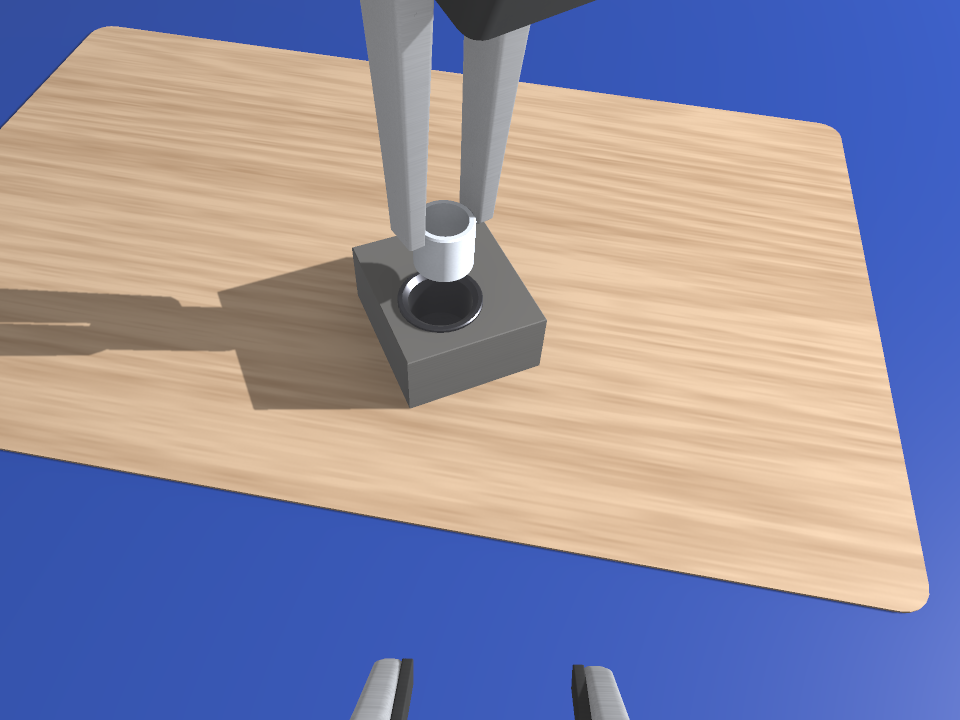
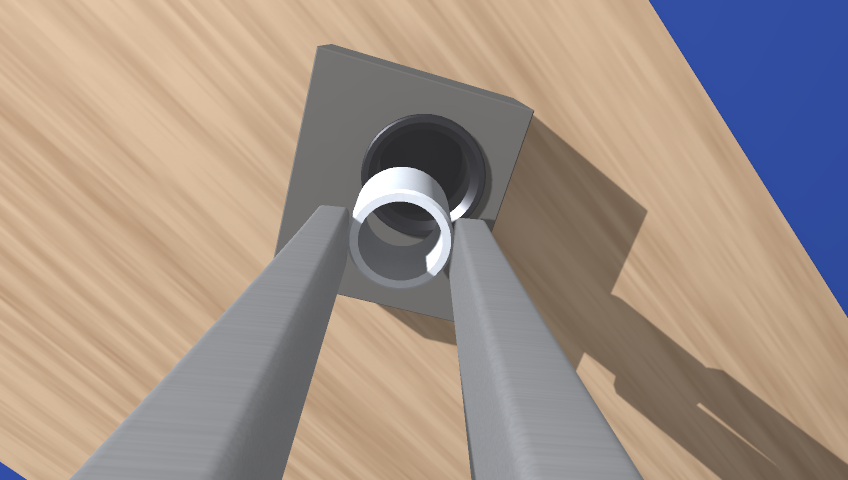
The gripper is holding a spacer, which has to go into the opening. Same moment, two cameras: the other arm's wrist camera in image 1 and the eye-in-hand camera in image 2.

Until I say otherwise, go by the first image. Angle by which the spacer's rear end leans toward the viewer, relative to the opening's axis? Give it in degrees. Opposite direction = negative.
-1
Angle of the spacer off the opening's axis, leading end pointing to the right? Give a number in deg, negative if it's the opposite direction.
-1
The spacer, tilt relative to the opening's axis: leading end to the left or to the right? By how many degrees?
left, 1°
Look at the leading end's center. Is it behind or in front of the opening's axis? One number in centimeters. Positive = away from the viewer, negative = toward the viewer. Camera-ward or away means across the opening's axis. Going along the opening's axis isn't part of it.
0.67
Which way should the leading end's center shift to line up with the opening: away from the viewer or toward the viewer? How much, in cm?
toward, 0.67 cm
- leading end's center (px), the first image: [443, 260]
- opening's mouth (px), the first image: [440, 297]
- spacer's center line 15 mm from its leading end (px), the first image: [444, 226]
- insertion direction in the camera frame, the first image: [-0.04, 0.61, 0.79]
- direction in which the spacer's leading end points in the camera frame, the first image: [-0.06, 0.62, 0.78]
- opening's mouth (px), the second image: [423, 178]
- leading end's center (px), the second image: [402, 212]
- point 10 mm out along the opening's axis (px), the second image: [425, 190]
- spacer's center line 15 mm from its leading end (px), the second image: [400, 236]
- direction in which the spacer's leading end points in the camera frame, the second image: [-0.01, -0.36, 0.93]
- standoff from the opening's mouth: 1.07 cm
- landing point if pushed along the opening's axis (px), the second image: [402, 198]
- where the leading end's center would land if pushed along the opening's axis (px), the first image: [443, 282]
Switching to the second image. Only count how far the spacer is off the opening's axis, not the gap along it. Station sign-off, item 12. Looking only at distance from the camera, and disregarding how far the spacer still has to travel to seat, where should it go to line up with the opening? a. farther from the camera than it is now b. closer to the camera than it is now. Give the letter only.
b
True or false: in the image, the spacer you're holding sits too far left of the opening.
True
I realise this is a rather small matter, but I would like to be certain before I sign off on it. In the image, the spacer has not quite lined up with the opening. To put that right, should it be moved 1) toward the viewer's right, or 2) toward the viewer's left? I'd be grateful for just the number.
1
